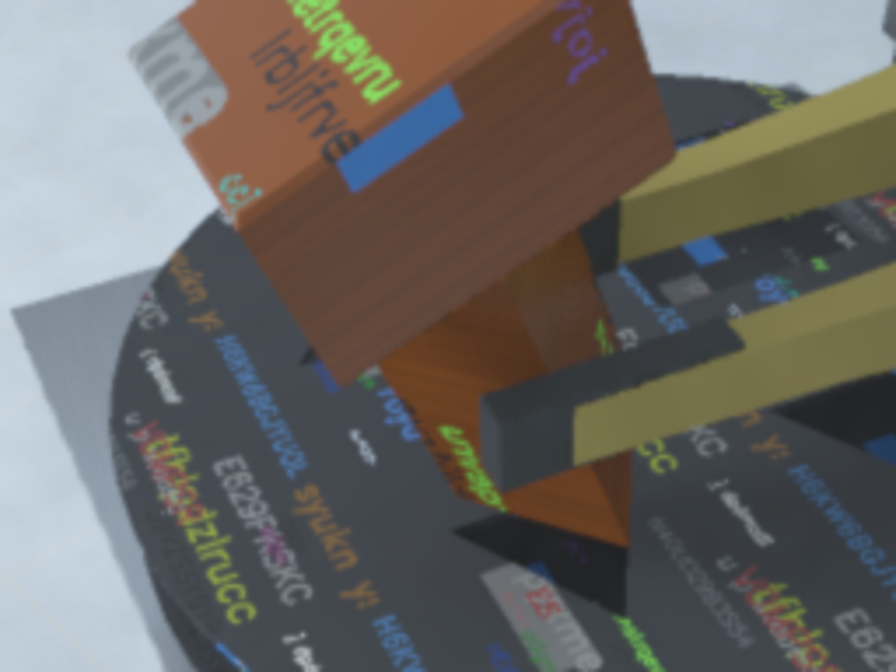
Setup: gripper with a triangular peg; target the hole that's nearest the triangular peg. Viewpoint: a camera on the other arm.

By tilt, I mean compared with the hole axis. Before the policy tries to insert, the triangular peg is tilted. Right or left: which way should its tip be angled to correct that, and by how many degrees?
Left, 20.3 degrees
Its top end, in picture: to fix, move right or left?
right
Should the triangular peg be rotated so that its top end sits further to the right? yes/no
yes
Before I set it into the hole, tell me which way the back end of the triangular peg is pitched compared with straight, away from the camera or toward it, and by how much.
Toward the camera by 5.0°
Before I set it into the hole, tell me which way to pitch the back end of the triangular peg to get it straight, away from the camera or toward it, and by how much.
Away from the camera by 5.0°
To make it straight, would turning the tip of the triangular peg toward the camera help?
Yes
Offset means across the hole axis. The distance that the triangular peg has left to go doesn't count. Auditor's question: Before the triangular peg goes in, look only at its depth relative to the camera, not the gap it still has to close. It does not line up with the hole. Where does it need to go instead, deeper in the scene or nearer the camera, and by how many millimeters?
Nearer the camera, 1.4 mm
